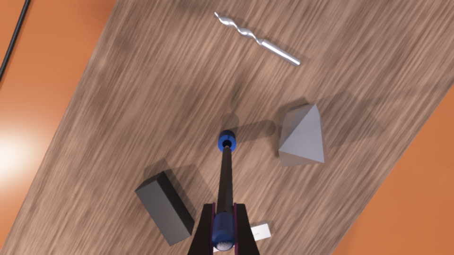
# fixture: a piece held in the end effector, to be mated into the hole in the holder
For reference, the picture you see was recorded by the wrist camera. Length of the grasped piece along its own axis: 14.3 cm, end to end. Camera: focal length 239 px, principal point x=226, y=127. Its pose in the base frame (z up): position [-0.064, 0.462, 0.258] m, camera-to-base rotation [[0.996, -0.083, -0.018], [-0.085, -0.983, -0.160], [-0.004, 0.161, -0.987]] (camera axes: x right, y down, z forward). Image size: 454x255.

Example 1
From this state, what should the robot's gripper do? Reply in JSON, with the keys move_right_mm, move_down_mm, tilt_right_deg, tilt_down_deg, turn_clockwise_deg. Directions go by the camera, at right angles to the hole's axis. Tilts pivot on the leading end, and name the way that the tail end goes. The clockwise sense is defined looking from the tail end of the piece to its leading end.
{"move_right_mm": -0.2, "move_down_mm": 0.3, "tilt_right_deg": 0, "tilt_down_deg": 0, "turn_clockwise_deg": 0}
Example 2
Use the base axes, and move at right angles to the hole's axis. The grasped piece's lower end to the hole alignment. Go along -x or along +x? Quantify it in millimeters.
0 mm
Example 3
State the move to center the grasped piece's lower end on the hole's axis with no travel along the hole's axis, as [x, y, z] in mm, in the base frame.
[-0.2, -0.3, 0.0]
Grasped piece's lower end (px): x=227, y=145
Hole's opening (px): x=227, y=144
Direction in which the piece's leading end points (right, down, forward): [0.01, -0.16, 0.99]
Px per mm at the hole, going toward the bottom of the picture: 1.0
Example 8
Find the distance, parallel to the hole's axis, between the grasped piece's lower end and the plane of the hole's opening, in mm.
Can't tell exactly from nearly end-on: about 0 to 18 mm. A look from the side would settle it.
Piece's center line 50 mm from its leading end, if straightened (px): x=227, y=161
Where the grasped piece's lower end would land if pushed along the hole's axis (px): x=227, y=143
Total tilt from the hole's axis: 0°
